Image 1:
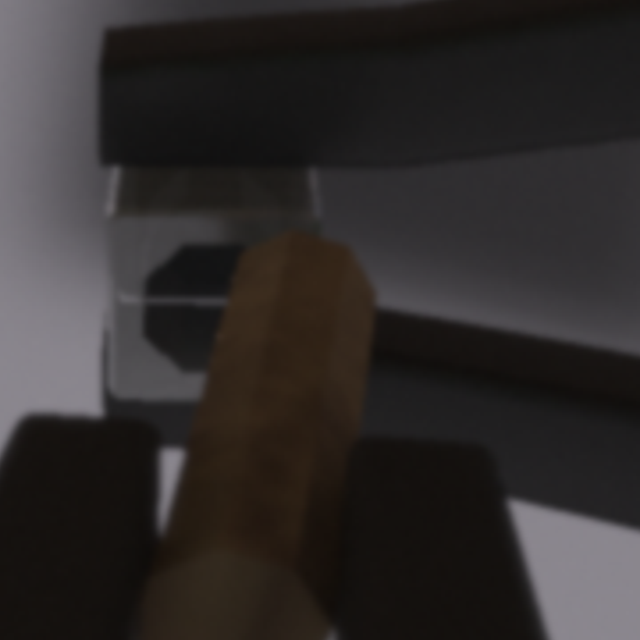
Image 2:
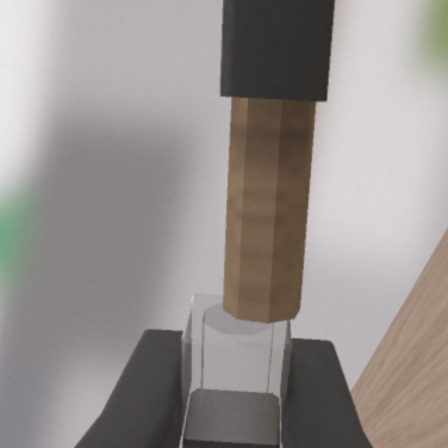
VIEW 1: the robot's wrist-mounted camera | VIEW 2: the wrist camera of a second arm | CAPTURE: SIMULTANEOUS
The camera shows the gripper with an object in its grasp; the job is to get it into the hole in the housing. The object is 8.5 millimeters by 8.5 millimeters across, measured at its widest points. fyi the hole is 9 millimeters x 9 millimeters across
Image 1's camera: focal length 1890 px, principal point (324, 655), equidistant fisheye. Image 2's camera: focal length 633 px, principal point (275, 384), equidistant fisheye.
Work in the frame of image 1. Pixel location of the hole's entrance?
(212, 309)
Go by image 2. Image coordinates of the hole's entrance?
(238, 317)
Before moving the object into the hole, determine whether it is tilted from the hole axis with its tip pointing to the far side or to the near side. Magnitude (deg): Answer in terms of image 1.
Near side, 0.6°
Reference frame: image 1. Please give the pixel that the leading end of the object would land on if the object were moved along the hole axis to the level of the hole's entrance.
(299, 271)
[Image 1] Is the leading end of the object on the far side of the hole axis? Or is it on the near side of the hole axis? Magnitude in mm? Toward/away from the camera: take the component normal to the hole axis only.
Near side, 2 mm
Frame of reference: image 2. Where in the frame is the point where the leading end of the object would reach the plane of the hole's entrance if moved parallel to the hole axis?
(259, 339)
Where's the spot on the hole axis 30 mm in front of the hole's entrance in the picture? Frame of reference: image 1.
(210, 564)
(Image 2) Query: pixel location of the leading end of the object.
(261, 309)
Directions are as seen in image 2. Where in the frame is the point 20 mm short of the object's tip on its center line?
(272, 137)
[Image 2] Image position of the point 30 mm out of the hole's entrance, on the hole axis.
(254, 78)
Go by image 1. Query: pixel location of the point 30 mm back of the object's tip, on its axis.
(244, 569)
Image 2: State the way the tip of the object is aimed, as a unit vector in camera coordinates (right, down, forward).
[-0.06, 0.89, 0.44]
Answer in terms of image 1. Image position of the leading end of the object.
(301, 298)
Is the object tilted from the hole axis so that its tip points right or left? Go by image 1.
Right
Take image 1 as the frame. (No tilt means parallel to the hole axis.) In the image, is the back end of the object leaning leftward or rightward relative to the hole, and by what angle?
Leftward, 7.3°
